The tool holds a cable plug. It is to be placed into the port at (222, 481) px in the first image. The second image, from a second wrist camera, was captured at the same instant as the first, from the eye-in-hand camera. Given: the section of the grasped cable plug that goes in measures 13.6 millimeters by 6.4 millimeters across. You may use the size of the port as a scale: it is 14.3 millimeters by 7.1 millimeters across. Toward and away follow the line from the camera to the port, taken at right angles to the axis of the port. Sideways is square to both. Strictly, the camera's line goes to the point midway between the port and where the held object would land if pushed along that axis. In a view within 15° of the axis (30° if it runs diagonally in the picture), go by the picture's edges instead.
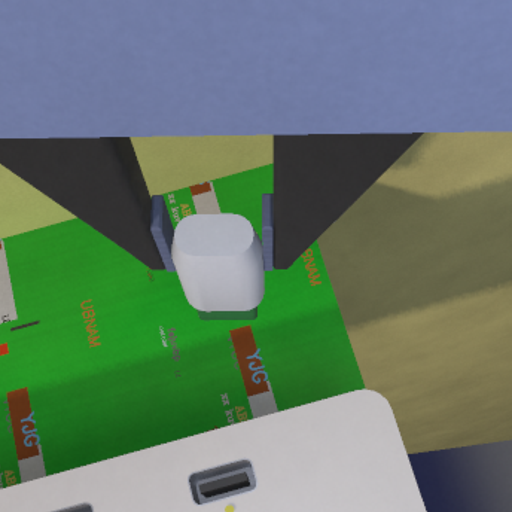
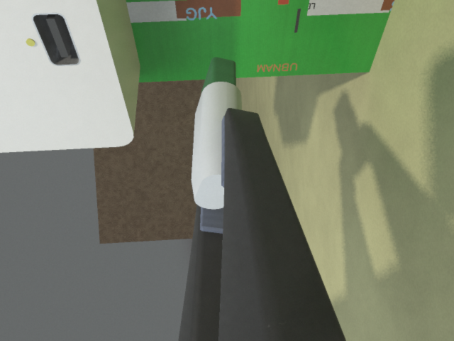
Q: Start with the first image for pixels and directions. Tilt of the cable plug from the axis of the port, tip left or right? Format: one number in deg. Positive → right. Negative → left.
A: -0.8
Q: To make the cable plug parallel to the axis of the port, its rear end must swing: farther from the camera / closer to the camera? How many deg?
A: farther, 3.7°
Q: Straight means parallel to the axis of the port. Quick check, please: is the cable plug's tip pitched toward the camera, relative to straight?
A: No
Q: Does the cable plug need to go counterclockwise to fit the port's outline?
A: Yes
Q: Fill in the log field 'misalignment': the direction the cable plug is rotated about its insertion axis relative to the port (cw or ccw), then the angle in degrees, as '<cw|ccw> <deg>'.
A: cw 15.6
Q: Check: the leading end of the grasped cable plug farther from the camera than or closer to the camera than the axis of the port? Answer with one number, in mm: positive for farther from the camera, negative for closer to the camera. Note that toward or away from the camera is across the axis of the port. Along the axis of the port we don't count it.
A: 37.1
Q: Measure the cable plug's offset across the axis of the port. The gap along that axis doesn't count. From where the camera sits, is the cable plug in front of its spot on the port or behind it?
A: behind
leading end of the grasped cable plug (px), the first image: [228, 307]
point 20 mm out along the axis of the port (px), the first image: [210, 466]
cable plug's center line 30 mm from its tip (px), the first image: [216, 249]
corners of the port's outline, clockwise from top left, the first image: [187, 475], [249, 458], [257, 488], [195, 506]
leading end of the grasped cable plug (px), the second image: [218, 77]
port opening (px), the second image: [57, 40]
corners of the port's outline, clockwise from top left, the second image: [31, 14], [62, 13], [80, 63], [52, 65]
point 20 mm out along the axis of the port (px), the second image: [40, 98]
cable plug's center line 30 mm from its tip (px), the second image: [216, 170]
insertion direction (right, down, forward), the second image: [-0.06, -0.81, 0.59]
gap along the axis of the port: 2.6 mm
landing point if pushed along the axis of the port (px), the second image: [217, 71]
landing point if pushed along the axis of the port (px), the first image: [229, 312]
